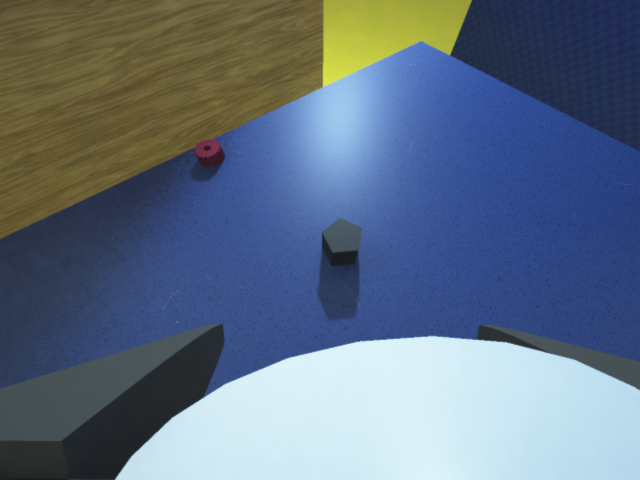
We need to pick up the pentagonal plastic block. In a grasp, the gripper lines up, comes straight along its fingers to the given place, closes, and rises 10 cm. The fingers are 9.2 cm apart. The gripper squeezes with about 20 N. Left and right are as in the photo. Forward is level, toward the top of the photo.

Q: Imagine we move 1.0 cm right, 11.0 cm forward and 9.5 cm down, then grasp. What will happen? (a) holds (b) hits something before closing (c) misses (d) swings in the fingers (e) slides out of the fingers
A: e

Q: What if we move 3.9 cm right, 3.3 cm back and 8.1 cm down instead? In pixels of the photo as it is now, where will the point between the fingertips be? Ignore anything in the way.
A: (406, 415)

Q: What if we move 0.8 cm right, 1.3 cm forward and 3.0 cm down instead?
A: (358, 315)
